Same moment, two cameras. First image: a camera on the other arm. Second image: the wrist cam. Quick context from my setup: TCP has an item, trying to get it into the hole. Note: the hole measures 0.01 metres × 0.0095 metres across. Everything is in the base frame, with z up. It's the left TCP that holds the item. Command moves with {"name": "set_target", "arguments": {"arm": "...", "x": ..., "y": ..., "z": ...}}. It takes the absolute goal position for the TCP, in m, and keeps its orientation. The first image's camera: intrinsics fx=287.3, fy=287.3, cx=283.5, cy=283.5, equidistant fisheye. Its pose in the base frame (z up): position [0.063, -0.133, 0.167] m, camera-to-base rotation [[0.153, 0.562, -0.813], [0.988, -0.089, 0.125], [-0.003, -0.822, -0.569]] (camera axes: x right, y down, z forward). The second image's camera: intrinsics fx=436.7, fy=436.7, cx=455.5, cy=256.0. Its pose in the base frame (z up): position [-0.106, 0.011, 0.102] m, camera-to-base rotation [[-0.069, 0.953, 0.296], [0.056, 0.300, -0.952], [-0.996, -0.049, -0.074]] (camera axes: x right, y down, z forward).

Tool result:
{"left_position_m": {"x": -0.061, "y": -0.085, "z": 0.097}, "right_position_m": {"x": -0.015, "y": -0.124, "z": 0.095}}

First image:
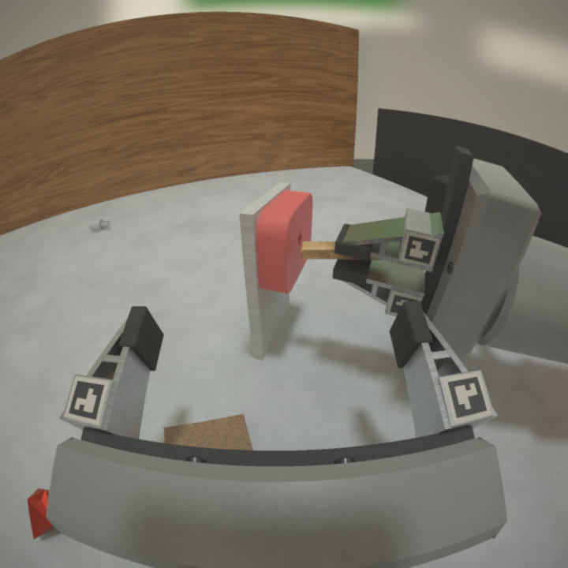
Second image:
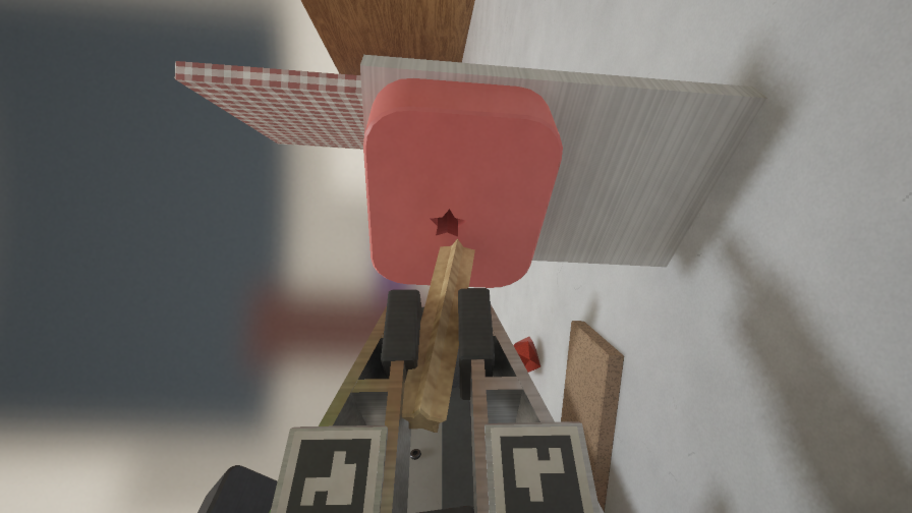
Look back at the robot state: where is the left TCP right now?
{"x": -0.061, "y": -0.085, "z": 0.097}
